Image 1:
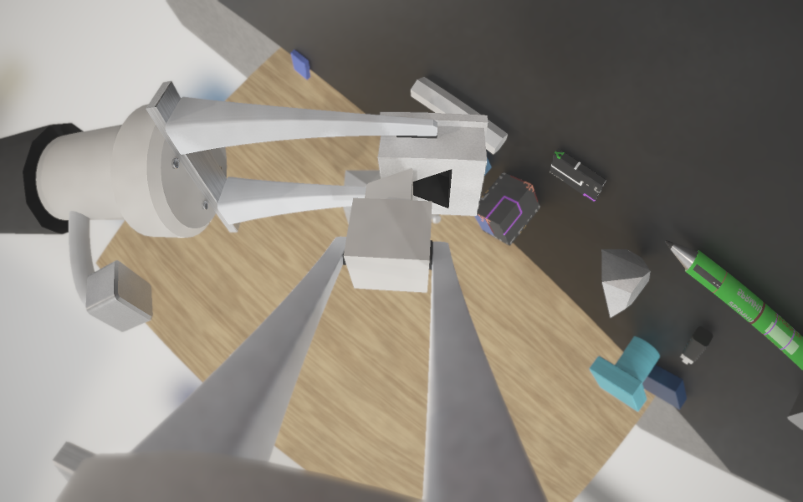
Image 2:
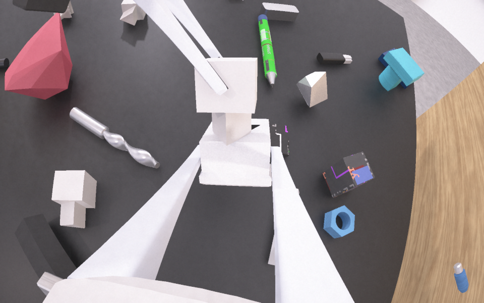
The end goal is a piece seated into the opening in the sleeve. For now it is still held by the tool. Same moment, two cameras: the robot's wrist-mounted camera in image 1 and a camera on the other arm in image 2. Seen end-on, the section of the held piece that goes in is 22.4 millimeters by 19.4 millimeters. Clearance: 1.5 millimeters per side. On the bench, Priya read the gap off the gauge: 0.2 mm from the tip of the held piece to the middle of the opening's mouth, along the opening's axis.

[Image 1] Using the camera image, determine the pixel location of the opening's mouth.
(431, 189)

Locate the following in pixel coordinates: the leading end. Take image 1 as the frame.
(397, 184)

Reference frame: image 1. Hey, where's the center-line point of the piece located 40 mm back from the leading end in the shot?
(388, 270)

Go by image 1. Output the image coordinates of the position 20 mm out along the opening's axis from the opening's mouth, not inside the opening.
(429, 229)

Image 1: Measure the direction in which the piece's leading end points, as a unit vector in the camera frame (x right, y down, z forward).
[0.07, -0.88, 0.47]

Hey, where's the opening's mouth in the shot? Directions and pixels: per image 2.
(238, 128)

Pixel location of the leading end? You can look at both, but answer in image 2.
(230, 136)

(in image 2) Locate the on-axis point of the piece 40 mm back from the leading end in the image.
(228, 62)

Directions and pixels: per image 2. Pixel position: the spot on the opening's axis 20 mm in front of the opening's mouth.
(237, 96)

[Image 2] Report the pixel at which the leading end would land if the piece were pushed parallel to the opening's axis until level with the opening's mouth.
(230, 137)

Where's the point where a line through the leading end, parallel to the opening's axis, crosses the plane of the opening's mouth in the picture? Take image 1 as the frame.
(397, 183)

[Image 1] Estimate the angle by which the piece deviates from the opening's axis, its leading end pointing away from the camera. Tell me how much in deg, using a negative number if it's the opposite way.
-0.3

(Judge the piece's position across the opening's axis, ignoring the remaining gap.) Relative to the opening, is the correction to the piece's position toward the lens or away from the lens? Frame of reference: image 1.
Away from the lens

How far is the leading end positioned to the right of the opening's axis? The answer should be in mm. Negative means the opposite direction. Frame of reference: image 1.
-14

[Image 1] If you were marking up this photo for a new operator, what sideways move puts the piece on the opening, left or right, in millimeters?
Right, 14 mm

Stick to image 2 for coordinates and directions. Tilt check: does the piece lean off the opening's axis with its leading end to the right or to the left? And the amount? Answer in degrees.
Left, 0.3°
